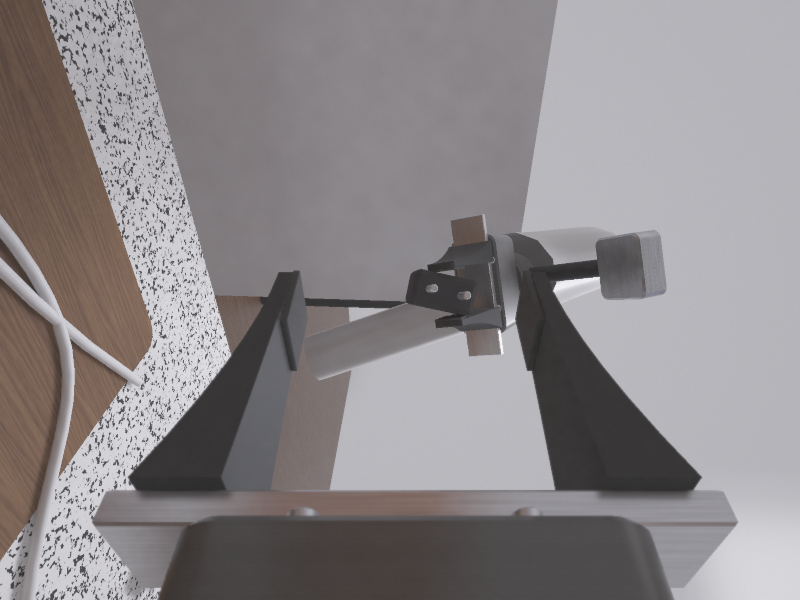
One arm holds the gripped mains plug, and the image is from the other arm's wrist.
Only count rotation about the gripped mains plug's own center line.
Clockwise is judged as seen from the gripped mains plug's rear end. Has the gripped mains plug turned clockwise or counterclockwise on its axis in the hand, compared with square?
Counterclockwise
